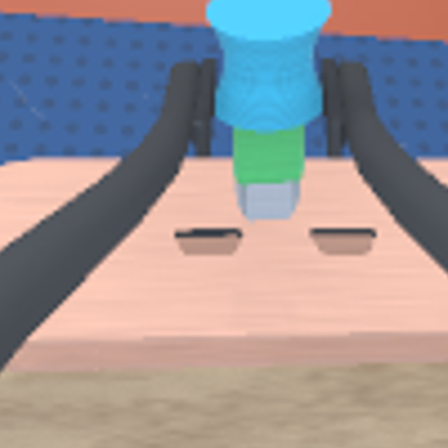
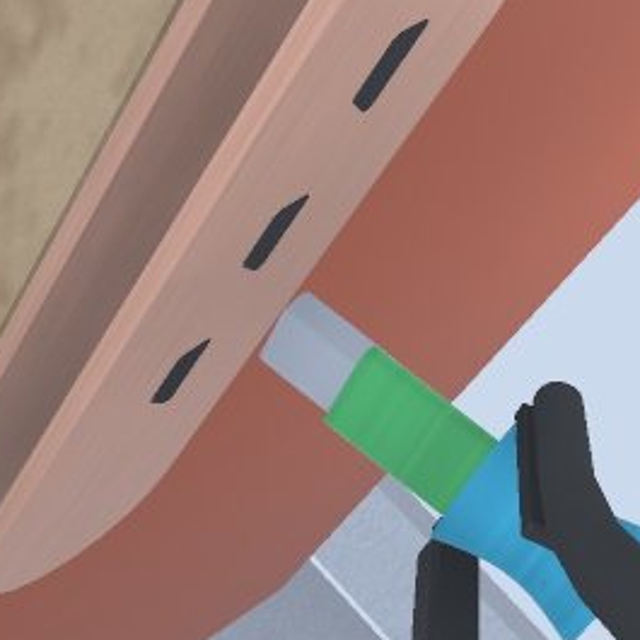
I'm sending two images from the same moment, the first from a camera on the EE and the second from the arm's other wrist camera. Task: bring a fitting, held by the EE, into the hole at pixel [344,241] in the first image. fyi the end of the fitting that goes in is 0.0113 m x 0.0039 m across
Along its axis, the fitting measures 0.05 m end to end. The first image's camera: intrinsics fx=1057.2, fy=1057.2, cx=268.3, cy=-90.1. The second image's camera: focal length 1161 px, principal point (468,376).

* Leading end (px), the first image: (268,210)
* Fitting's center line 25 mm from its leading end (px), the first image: (268,119)
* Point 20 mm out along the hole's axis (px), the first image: (364,182)
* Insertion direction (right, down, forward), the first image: [-0.12, 0.72, 0.69]
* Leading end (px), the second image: (279,328)
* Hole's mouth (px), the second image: (177,374)
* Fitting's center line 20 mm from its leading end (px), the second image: (408,430)
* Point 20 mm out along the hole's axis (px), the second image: (283,490)
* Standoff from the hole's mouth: 6.3 mm
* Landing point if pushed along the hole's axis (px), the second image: (244,291)
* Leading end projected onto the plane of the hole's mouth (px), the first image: (264,228)
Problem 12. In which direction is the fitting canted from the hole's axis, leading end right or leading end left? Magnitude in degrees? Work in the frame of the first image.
8° right
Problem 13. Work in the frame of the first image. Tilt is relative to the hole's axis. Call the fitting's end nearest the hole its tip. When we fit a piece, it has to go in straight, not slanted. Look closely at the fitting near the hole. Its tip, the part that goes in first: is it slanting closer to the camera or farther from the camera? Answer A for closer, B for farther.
A
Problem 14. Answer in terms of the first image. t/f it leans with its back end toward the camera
false
